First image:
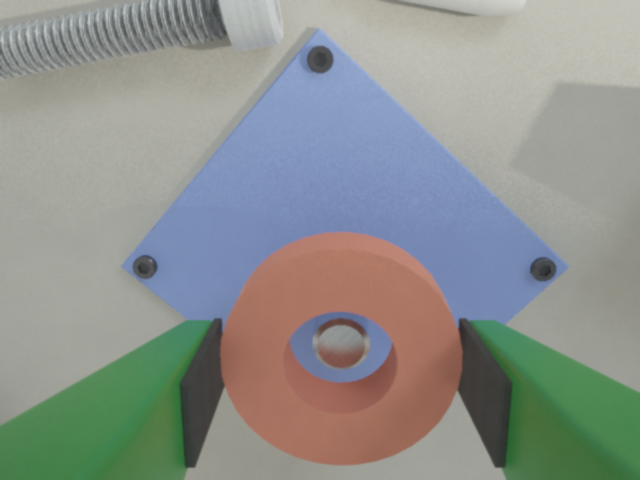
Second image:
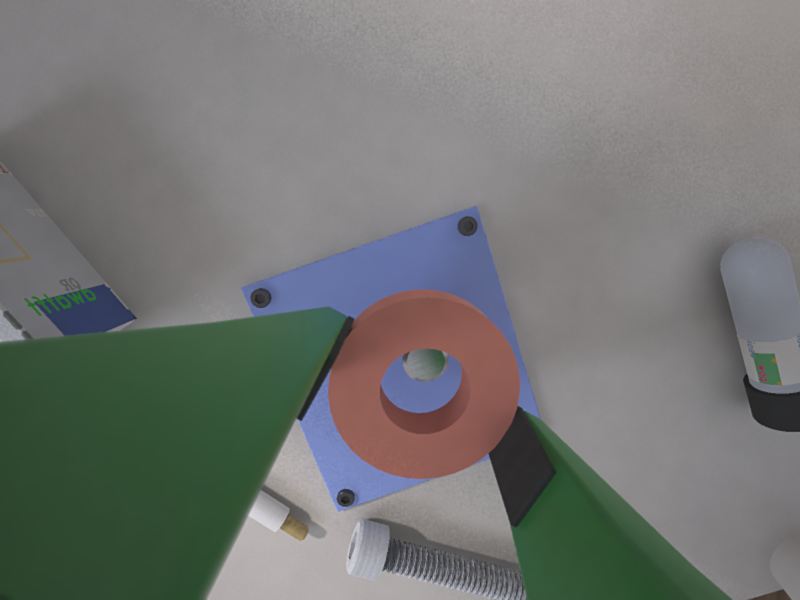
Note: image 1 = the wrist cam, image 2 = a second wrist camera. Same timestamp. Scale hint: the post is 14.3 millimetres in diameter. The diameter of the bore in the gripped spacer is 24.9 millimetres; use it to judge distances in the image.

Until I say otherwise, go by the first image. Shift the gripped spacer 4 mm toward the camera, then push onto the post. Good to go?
Not yet. That move goes the wrong way. Move the gripped spacer 4 mm away from the camera. Then push it straight on.
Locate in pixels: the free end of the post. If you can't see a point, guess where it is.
(341, 346)
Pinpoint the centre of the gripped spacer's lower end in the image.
(340, 336)
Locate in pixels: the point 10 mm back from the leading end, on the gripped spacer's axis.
(340, 357)
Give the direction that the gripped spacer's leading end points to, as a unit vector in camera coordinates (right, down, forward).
[0.04, -0.29, 0.96]
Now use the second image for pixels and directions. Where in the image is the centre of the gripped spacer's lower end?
(420, 374)
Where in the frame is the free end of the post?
(426, 361)
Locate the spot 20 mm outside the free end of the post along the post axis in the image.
(434, 387)
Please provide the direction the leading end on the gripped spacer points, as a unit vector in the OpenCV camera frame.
[-0.07, -0.19, 0.98]
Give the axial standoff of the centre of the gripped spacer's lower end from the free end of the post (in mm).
2
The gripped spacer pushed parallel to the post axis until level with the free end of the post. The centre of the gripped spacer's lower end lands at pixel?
(420, 372)
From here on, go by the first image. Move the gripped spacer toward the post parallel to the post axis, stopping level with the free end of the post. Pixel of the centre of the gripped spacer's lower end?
(340, 332)
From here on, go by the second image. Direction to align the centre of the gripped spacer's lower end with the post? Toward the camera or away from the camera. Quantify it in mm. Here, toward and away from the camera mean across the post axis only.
3 mm toward
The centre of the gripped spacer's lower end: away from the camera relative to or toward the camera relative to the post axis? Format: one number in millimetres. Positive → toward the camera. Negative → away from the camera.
-3
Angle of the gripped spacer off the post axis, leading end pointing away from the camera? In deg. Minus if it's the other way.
0.0
